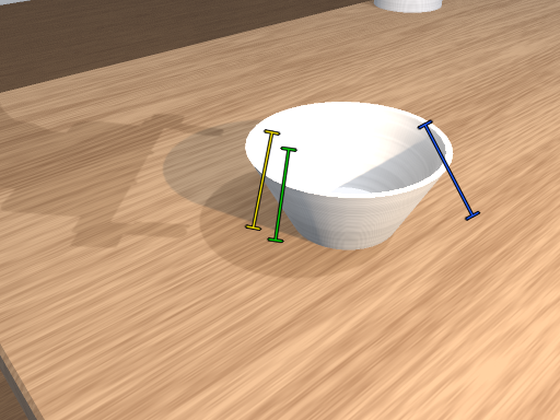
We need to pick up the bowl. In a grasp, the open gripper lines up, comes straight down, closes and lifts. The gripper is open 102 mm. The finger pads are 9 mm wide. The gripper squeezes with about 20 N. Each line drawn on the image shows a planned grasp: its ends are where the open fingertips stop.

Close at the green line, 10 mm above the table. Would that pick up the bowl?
No
